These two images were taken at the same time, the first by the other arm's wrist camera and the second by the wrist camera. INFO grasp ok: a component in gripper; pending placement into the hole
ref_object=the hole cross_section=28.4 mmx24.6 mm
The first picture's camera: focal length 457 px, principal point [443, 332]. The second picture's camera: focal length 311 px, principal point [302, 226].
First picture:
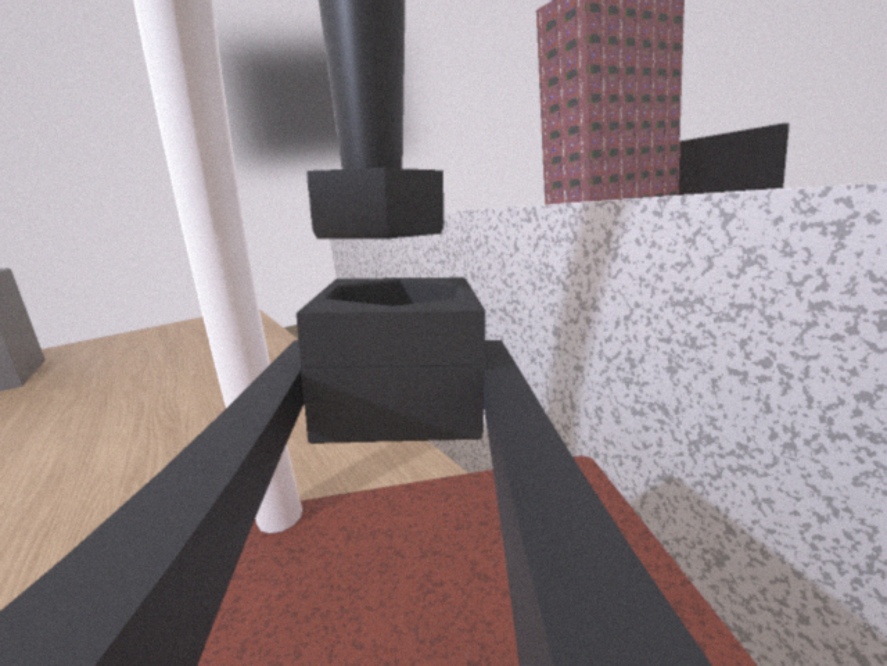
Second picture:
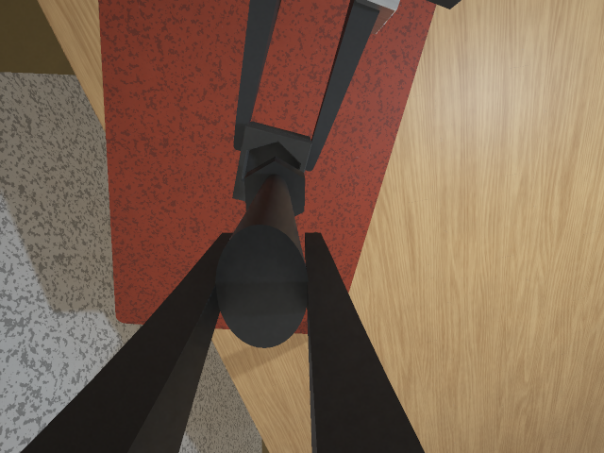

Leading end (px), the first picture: [376, 234]
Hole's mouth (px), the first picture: [397, 290]
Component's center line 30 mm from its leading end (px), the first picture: [365, 64]
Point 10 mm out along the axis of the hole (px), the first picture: [395, 239]
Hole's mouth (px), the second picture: [270, 172]
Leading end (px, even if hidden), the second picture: [276, 187]
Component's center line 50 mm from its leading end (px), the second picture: [269, 235]
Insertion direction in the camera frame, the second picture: [-0.02, -0.40, 0.91]
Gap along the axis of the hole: 10.7 mm
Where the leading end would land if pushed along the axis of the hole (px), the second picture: [277, 180]
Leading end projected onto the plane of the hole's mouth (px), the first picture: [378, 287]
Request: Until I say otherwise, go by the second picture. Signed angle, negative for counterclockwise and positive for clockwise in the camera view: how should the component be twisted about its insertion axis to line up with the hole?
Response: 13°
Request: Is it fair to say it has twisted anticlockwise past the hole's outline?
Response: Yes
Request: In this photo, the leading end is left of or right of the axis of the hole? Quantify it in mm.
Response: Right, 4.0 mm
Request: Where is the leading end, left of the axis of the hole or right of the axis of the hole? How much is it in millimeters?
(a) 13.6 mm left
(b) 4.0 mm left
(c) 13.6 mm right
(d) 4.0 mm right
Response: d
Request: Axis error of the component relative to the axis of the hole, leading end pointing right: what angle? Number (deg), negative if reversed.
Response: -1
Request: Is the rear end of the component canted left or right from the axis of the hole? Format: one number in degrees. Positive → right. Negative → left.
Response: 1
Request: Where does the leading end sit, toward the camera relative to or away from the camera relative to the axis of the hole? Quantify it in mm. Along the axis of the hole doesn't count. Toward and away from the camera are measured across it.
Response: Away, 3.3 mm
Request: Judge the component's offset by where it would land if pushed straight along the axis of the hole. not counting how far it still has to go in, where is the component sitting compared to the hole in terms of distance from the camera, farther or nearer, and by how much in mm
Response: farther, 3.3 mm
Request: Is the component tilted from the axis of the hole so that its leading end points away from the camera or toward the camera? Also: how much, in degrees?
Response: Away, 1°
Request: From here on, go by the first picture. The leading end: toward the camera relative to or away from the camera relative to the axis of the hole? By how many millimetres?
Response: Away, 3.6 mm
